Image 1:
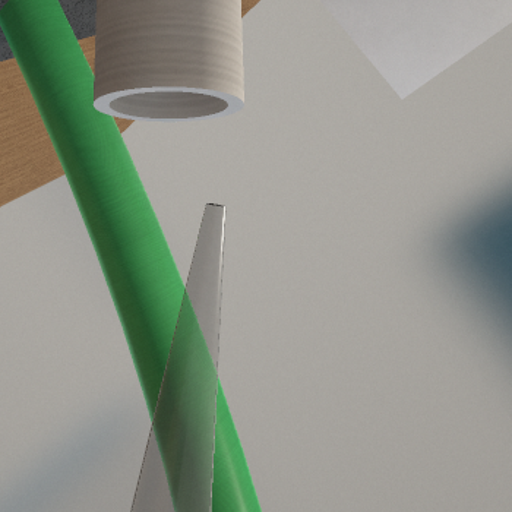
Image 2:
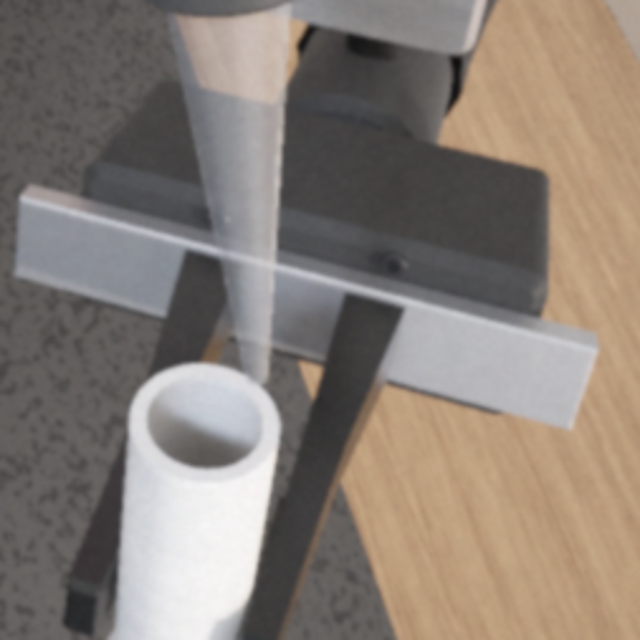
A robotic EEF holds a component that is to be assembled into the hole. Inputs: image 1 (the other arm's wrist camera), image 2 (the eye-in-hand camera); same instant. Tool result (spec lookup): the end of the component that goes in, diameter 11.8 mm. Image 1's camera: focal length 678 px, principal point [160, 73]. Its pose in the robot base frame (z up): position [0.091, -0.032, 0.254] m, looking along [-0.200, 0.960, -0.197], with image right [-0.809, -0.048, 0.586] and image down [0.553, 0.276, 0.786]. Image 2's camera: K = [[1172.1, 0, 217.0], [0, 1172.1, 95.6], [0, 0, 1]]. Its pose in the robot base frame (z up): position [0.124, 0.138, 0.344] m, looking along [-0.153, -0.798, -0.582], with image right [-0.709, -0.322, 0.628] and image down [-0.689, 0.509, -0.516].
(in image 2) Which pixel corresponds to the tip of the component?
[256, 377]
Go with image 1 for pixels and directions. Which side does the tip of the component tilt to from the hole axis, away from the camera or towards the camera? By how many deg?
0°
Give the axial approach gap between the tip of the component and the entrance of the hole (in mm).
11.4 mm
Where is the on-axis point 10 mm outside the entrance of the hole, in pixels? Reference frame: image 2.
[212, 362]
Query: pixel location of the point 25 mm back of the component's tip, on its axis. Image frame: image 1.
[181, 438]
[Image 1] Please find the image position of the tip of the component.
[216, 204]
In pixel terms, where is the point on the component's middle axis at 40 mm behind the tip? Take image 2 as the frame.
[233, 73]
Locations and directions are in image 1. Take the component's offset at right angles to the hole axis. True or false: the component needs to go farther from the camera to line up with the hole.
False
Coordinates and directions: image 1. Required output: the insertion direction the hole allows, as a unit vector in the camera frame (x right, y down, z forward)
[0.00, -0.96, 0.28]
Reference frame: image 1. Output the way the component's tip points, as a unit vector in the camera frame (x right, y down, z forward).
[0.17, -0.95, 0.26]
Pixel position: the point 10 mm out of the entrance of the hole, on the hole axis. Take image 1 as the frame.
[168, 191]
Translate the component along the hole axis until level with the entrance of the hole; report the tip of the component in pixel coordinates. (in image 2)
[246, 444]
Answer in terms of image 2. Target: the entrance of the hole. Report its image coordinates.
[205, 420]
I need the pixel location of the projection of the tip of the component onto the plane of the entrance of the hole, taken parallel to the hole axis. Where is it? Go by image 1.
[214, 109]
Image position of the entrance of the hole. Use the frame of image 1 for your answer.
[168, 106]
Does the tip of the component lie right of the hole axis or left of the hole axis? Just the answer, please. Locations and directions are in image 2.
right
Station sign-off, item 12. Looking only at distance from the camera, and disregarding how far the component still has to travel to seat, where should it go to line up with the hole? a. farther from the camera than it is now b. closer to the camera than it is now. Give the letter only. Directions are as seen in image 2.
a
